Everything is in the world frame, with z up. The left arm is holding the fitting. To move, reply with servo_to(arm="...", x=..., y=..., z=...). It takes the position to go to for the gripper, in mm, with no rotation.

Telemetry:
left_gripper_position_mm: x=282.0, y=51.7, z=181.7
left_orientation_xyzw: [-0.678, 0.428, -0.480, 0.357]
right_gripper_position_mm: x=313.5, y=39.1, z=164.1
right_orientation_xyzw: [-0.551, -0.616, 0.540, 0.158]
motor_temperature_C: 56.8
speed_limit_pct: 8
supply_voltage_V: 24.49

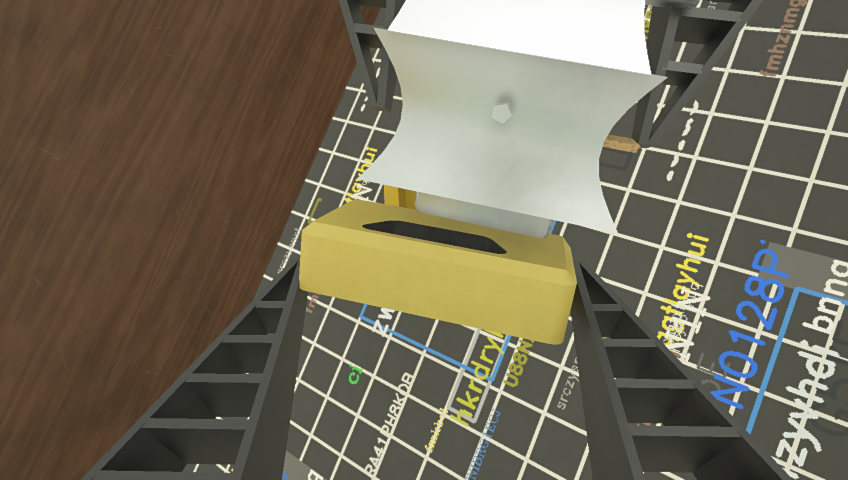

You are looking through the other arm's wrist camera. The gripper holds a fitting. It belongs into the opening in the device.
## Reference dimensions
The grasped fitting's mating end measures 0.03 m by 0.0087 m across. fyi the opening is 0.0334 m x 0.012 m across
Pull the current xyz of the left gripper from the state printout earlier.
x=282.0, y=51.7, z=181.7
